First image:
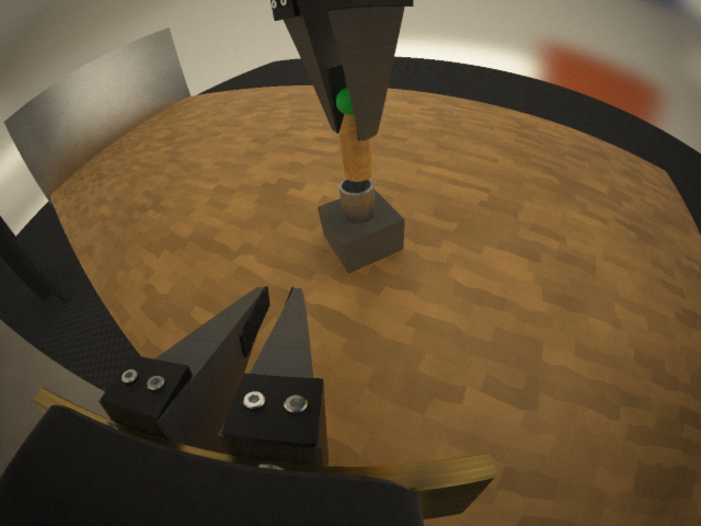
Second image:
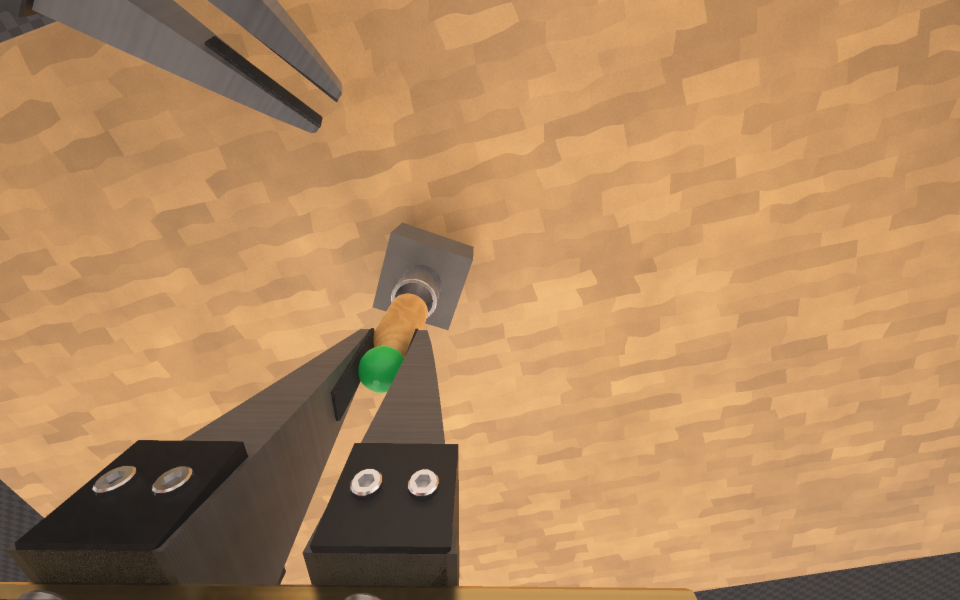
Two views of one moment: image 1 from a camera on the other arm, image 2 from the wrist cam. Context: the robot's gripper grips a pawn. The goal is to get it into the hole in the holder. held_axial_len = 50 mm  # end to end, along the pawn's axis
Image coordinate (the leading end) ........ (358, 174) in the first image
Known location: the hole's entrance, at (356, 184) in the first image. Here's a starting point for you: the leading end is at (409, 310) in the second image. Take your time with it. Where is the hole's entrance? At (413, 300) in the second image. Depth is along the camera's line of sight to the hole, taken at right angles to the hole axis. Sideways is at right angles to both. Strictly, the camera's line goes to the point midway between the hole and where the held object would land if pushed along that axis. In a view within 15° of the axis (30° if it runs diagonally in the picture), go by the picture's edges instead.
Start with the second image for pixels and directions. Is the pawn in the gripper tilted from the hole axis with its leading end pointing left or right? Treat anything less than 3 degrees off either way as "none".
none

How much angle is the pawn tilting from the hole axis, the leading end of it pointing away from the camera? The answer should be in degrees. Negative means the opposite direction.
0

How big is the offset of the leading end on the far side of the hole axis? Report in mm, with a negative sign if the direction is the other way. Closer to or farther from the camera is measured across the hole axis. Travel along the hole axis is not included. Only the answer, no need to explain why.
2.0

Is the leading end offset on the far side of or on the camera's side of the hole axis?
Far side
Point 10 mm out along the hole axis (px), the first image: (354, 169)
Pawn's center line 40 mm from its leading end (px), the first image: (351, 107)
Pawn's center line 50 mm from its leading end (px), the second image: (376, 382)
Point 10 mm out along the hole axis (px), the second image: (409, 310)
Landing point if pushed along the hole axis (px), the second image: (412, 304)
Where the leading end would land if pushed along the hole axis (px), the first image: (359, 183)
